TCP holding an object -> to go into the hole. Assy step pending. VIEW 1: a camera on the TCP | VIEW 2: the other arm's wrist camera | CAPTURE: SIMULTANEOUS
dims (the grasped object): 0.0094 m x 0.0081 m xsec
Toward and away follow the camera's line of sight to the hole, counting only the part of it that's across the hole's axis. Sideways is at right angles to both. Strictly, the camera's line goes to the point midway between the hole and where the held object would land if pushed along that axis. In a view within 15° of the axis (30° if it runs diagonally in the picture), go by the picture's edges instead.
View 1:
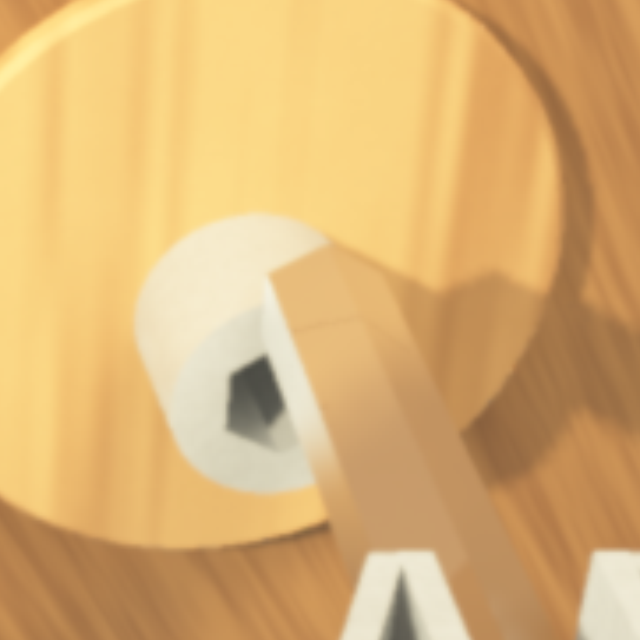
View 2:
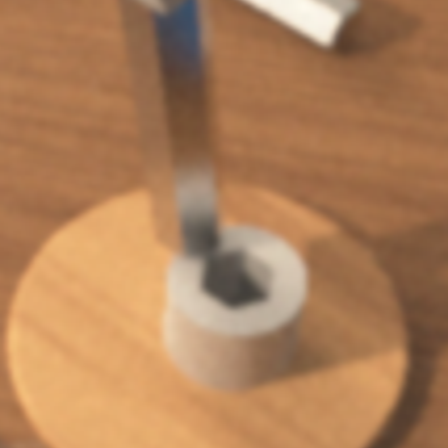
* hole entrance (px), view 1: (285, 397)
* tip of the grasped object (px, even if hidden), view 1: (319, 299)
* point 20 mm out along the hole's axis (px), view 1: (366, 563)
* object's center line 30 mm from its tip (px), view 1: (415, 528)
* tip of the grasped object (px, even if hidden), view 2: (191, 233)
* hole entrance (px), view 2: (237, 278)
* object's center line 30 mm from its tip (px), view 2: (170, 58)
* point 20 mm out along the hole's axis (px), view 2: (249, 167)
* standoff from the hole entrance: 0.6 mm
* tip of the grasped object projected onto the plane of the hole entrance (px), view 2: (191, 235)
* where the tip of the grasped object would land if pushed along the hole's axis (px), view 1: (317, 295)

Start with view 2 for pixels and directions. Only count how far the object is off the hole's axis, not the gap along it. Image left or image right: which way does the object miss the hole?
Image left

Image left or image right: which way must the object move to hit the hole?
Image right

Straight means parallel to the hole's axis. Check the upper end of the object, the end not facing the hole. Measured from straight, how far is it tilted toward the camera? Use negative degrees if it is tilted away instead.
2.3°

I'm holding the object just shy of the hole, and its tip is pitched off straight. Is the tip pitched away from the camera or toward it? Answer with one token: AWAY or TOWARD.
AWAY

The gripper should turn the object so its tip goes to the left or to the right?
So the tip goes to the left.

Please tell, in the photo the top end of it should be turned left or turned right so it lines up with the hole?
right

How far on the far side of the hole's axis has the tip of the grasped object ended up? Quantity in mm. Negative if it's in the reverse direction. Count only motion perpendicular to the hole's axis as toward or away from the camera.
6.2

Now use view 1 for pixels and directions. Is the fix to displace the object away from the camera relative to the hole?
Yes

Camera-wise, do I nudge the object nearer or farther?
farther

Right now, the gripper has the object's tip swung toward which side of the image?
Right

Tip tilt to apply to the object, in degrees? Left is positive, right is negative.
+3.1°
